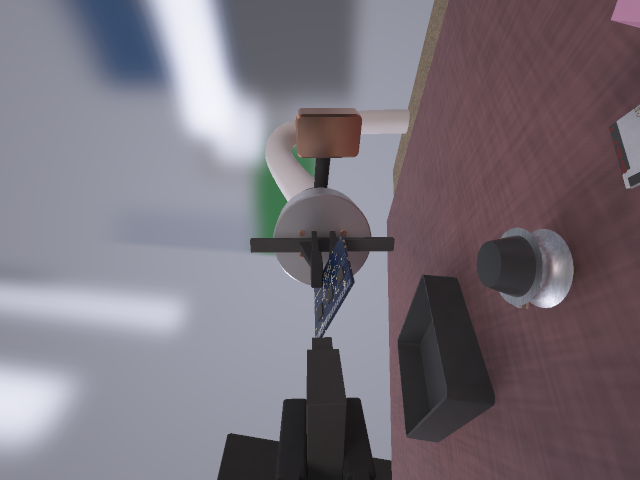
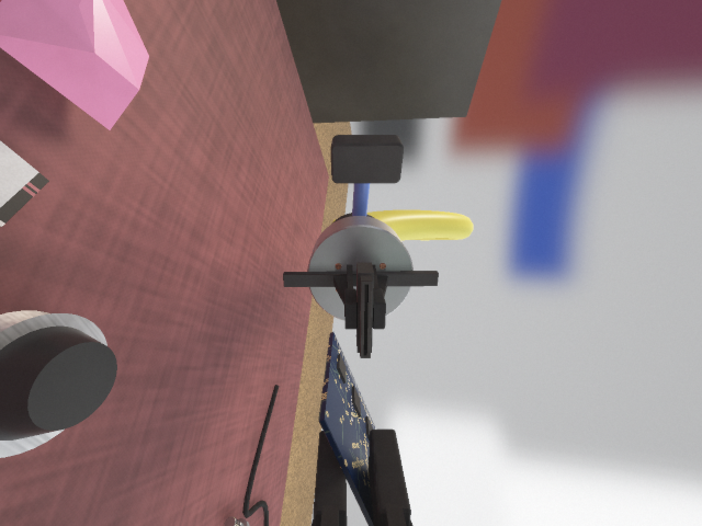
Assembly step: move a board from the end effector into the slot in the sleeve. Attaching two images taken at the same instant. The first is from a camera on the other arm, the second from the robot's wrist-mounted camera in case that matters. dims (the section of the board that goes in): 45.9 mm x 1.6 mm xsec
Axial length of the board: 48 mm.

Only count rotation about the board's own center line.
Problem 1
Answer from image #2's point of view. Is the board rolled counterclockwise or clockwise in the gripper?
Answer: Counterclockwise
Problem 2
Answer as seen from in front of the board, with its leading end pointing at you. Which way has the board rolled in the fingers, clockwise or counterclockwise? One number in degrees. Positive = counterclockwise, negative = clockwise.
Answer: -21
